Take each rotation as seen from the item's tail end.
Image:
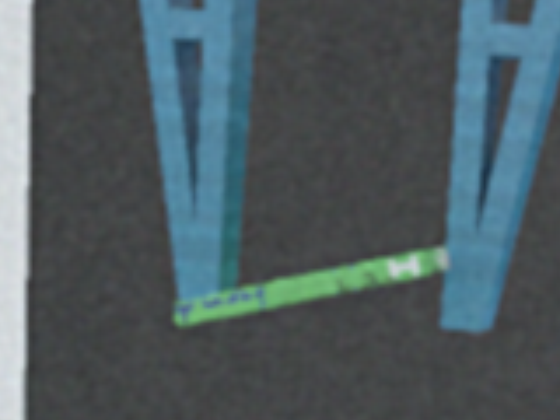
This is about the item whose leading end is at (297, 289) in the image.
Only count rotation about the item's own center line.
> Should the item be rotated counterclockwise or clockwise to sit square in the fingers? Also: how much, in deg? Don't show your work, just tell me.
counterclockwise, 16°

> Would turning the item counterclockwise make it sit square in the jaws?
yes
